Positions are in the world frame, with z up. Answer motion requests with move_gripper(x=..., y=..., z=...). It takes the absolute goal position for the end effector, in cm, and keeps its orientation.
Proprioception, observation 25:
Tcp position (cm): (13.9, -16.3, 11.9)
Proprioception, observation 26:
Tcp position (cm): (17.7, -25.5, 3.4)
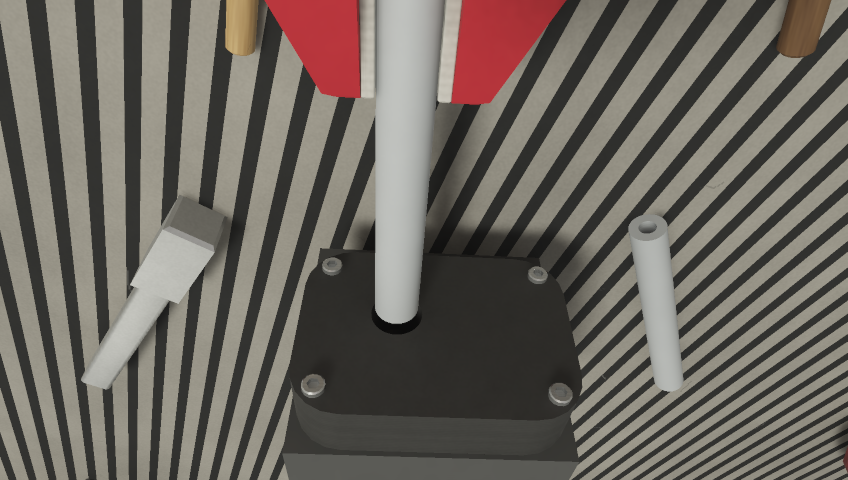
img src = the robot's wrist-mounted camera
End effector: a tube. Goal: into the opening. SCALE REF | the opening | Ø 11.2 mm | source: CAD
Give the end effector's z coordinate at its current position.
3.4 cm
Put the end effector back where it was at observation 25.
move_gripper(x=13.9, y=-16.3, z=11.9)
